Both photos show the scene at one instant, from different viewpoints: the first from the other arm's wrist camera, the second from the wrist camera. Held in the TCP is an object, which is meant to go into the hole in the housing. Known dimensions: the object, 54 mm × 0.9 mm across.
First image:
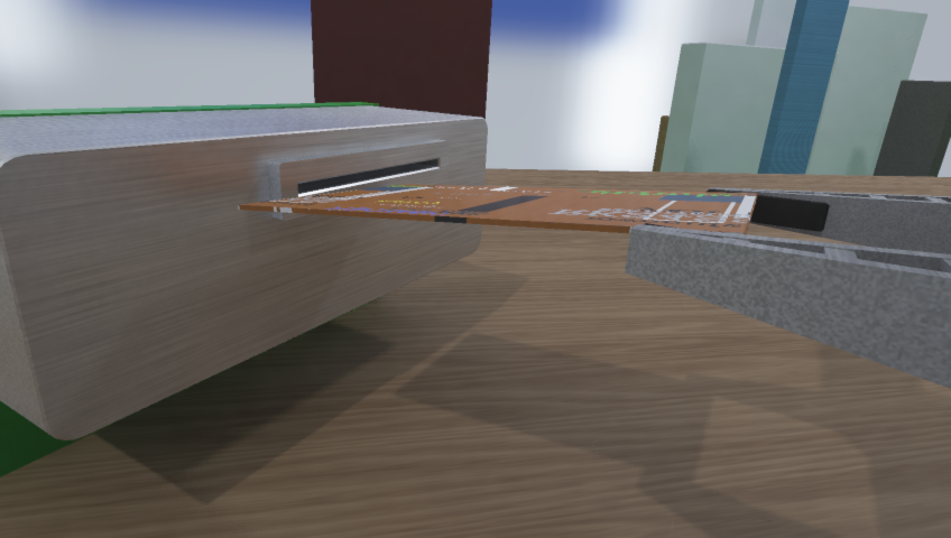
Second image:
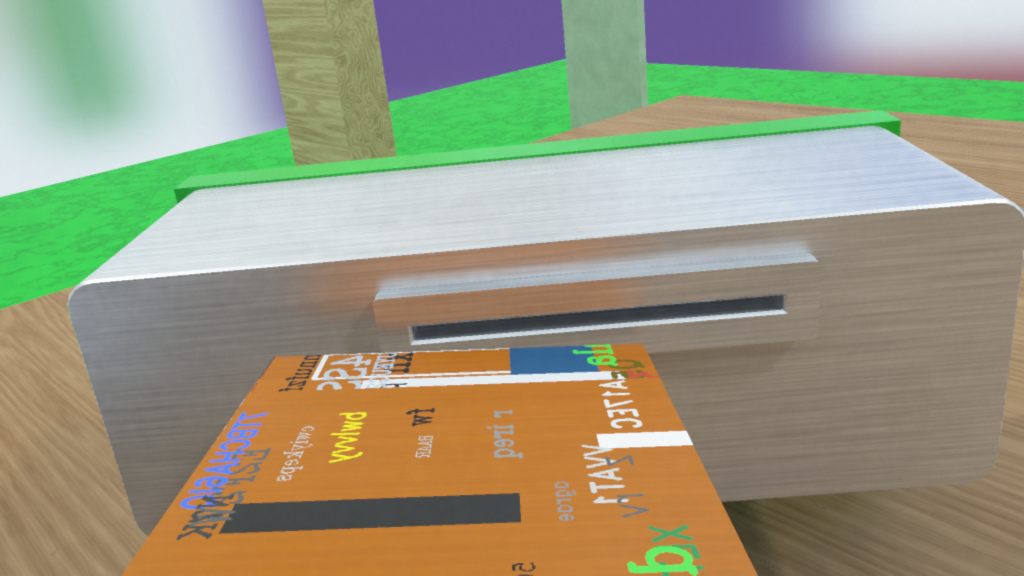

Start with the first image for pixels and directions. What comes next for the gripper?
Tilt the object's tail end 7° toward the bottom of the picture, pivoting on its tip. Turn it 4° counterclockwise, as seen from its tail end. Shift the object 0.69 cm toward the top of the picture and 1.94 cm to the far side. Then guide it straight in.
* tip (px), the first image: (335, 194)
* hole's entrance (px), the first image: (380, 174)
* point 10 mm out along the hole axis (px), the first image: (411, 179)
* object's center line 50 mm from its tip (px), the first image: (540, 202)
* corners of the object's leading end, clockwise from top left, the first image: (243, 204), (400, 184), (400, 187), (243, 208)
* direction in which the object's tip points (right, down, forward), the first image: [-0.89, -0.09, 0.46]
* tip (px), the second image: (459, 352)
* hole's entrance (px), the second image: (596, 319)
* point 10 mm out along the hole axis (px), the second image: (601, 349)
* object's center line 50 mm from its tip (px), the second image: (438, 535)
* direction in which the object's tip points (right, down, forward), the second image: [-0.02, -0.27, 0.96]
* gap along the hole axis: 0.38 cm
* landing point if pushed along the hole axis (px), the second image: (460, 341)
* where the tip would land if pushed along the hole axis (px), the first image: (323, 192)

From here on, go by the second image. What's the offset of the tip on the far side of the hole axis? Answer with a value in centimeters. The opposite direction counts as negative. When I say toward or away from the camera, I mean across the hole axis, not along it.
0.35

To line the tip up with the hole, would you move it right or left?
right

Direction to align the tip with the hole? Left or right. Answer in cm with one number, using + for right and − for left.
2.03
